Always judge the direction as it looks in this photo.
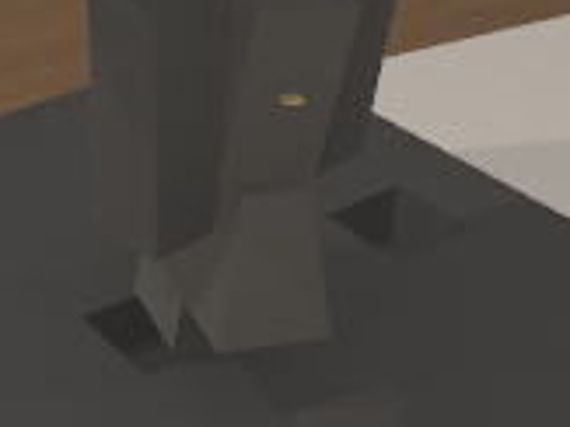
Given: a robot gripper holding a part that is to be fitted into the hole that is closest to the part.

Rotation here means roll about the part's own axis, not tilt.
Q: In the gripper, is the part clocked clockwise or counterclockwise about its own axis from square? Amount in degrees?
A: clockwise, 23 degrees
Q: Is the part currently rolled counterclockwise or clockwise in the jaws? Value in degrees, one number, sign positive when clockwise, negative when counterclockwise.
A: 23
